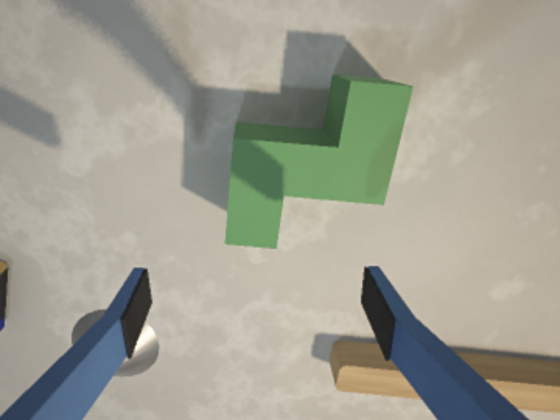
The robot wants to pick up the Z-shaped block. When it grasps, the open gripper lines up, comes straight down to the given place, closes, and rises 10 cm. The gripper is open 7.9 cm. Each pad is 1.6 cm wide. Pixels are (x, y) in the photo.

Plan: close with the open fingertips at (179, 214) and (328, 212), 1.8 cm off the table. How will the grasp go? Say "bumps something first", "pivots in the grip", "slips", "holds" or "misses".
holds
